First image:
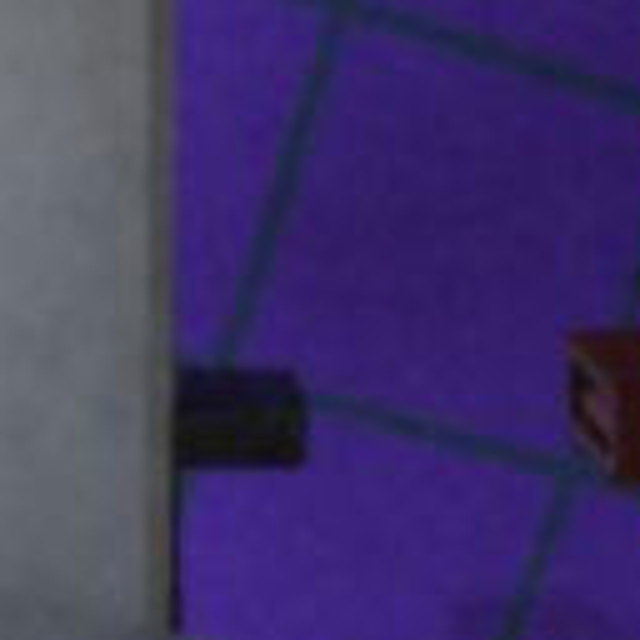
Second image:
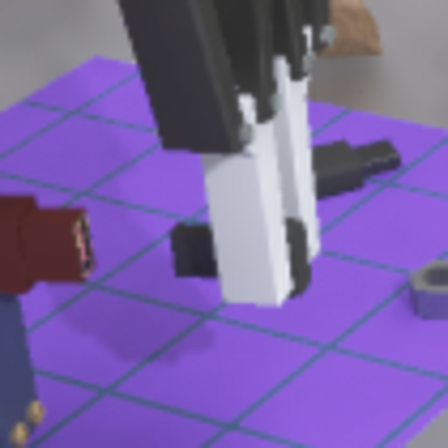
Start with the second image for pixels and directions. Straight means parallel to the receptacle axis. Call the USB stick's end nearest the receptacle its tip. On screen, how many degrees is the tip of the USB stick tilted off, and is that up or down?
3°, up
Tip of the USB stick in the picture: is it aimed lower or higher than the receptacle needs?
higher
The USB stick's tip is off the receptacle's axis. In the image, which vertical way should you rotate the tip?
Down
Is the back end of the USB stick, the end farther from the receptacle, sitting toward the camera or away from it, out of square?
Toward the camera
